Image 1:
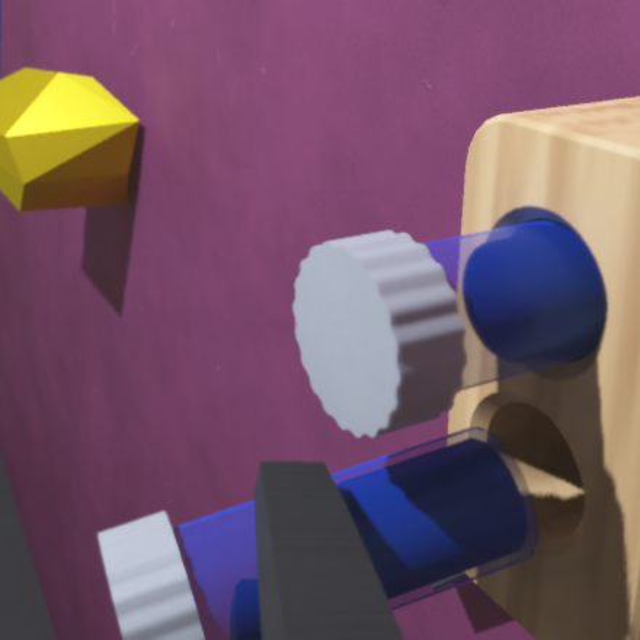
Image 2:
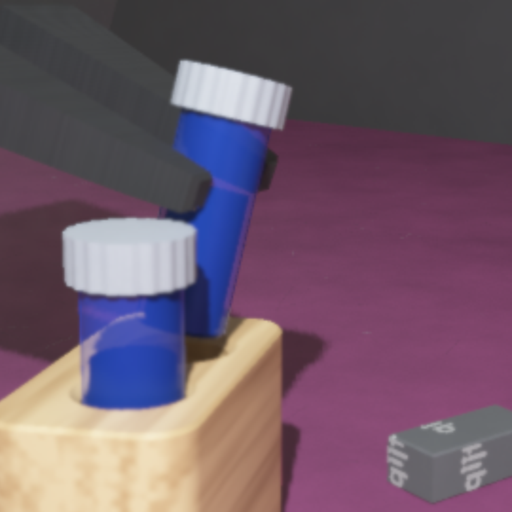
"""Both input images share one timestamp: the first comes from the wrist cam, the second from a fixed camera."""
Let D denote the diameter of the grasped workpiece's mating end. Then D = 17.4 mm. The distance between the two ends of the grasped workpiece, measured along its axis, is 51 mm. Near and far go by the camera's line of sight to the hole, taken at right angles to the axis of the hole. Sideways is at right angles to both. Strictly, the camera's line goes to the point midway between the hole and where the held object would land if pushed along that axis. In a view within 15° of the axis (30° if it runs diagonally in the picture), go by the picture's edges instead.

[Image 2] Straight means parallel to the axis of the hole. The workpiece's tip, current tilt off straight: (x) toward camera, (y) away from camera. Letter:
x
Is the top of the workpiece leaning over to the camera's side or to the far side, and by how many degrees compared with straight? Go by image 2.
To the far side, 6.5 degrees.
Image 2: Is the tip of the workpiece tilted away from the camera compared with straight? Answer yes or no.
no
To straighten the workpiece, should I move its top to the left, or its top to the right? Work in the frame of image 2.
Top to the left
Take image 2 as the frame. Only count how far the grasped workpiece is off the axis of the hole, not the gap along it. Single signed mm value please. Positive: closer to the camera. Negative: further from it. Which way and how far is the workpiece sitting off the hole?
-1.2
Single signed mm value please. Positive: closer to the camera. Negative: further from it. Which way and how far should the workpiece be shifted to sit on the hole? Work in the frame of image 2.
1.2
